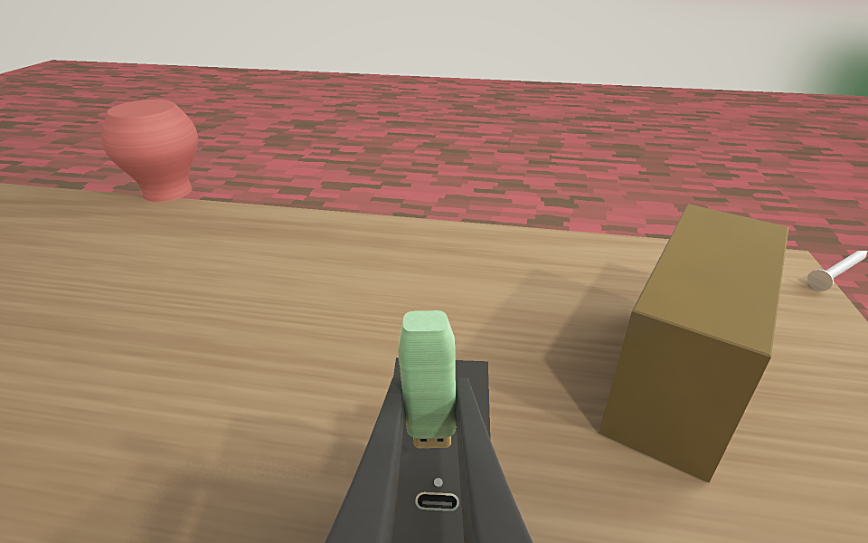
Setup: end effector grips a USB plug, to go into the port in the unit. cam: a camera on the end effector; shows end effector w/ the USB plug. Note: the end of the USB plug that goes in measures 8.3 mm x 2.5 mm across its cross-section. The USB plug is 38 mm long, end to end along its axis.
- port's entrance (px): (437, 501)
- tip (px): (432, 443)
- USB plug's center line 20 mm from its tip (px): (429, 386)
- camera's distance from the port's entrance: 12.6 cm
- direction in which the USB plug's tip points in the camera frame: [0.03, 0.78, 0.63]
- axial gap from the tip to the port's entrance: 10.0 mm
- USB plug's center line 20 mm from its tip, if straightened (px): (432, 388)
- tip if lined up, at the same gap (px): (437, 478)
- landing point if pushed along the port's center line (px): (432, 467)
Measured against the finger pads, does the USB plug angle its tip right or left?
right
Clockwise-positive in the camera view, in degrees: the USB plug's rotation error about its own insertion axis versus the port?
-3°
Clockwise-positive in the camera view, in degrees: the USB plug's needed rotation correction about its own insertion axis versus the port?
3°
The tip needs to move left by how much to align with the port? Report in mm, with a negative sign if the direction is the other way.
-1.0
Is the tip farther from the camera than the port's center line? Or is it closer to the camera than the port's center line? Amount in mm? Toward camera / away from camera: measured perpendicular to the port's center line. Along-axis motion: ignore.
8.2 mm farther
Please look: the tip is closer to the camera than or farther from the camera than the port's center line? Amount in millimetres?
8.2 mm farther
